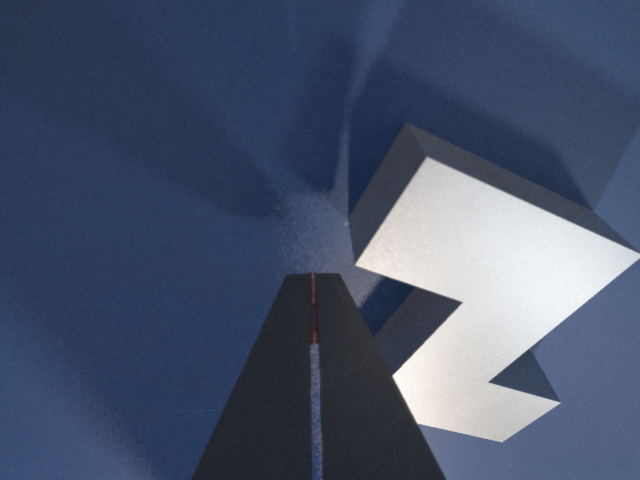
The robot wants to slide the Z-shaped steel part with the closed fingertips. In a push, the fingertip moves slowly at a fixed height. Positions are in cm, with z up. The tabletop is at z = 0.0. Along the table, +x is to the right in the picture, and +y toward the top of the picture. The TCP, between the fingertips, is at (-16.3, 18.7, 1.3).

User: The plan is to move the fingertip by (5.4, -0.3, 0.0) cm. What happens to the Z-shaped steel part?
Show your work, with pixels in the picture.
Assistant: The push goes from (313, 279) to (525, 284).
In the picture, it goes mostly right.
The center of mass is at (465, 320). Projected to the push's height, it's at (469, 330).
The push's line passes above the center of mass.
Pushing right, above the center of mass, turns it clockwise.
Answer: It slides, and turns clockwise by about 25° (seen from above).

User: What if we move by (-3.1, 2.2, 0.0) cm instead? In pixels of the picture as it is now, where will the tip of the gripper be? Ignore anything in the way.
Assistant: (162, 203)

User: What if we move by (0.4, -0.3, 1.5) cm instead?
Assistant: (330, 337)

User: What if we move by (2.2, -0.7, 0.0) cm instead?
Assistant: (397, 298)
